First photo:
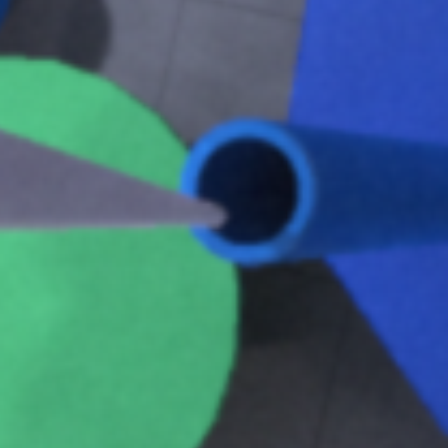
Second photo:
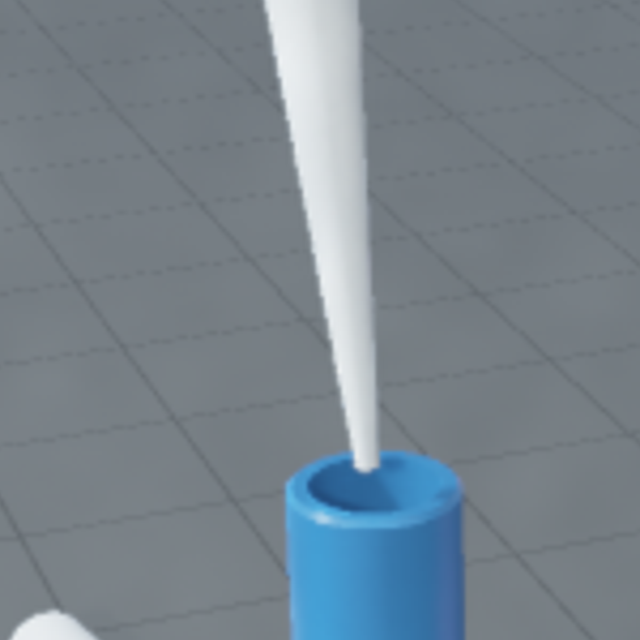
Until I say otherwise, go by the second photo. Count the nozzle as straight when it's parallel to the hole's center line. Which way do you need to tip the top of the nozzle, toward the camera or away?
toward

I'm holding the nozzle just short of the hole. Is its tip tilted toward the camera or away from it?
Toward the camera.

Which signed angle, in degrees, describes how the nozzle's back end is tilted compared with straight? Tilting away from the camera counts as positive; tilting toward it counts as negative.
+2°

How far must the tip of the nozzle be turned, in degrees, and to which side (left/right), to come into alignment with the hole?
5 degrees, left

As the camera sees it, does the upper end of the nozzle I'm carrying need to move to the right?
Yes

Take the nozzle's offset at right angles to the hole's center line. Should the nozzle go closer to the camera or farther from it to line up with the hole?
Farther

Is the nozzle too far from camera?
No

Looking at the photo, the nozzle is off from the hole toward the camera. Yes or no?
Yes
